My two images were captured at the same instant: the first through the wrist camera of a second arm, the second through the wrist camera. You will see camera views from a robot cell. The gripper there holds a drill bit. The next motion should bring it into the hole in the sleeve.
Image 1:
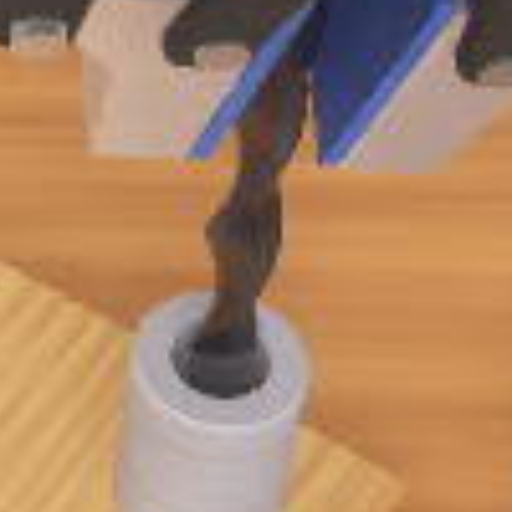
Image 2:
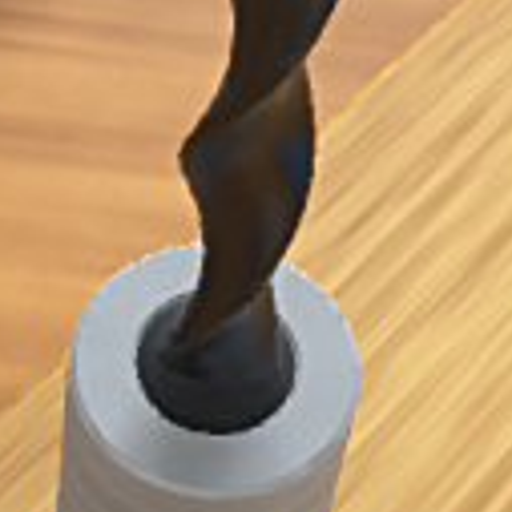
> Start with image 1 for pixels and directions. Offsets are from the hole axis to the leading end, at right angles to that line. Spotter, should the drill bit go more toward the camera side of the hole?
Yes
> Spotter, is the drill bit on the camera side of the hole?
No
